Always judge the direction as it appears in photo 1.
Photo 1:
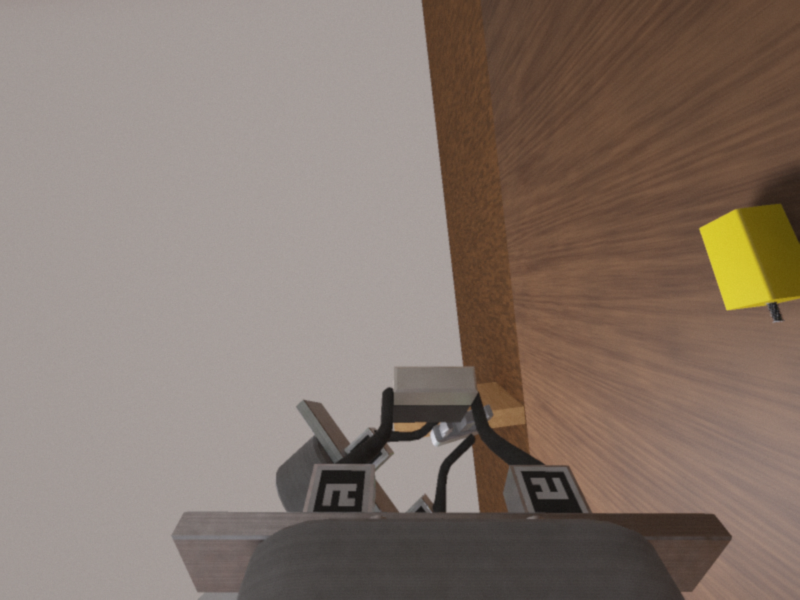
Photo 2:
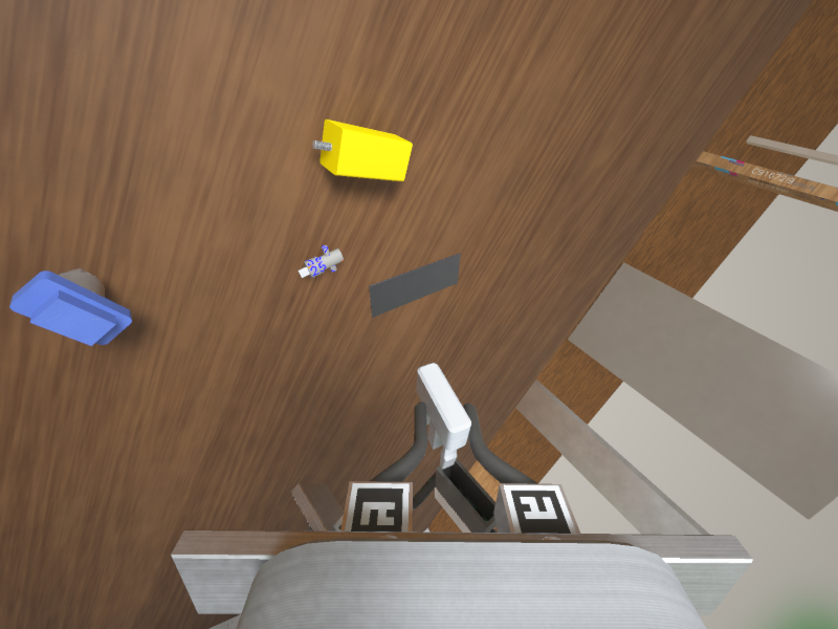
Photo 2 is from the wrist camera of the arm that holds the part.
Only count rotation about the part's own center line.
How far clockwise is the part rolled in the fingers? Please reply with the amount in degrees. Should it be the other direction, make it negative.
24
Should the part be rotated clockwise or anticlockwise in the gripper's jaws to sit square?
Anticlockwise
